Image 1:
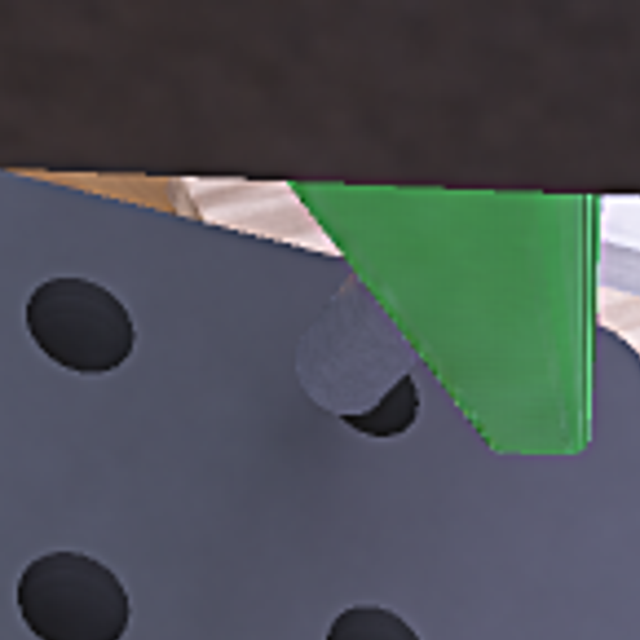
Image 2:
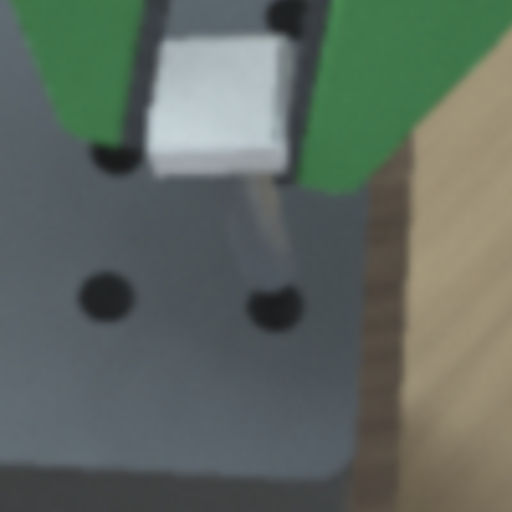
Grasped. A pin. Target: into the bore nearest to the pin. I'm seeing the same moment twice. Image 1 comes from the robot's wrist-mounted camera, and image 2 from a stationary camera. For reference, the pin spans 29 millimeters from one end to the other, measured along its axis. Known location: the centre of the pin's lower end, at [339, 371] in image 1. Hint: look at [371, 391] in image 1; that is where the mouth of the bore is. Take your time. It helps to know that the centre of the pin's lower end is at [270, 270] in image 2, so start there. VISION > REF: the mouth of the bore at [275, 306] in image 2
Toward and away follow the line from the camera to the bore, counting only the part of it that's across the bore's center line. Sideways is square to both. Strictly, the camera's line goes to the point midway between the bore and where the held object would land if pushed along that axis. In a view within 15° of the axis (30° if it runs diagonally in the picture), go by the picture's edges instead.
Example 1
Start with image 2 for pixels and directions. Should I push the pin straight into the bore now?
No. Swing the pin's top 10° right, pivoting on its tip. Move the pin 1 mm right and 2 mm toward the camera. Then push it straight in.
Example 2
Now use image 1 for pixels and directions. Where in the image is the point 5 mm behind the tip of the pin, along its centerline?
[371, 333]
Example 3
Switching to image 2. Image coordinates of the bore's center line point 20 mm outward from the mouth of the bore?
[282, 188]
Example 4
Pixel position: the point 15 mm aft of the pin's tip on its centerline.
[243, 180]
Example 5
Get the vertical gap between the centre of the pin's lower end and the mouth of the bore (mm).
2
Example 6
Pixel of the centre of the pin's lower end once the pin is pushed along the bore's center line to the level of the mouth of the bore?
[269, 282]
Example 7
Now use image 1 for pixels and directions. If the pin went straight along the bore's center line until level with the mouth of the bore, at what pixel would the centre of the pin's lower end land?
[326, 392]
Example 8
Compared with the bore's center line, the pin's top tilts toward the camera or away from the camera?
Toward
